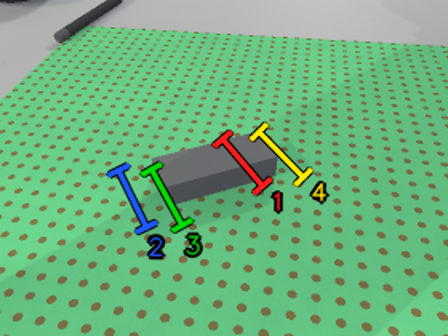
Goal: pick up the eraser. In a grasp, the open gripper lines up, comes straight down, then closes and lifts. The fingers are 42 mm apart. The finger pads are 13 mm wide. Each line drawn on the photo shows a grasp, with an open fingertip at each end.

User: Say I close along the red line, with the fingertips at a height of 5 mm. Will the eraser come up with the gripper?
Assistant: Yes
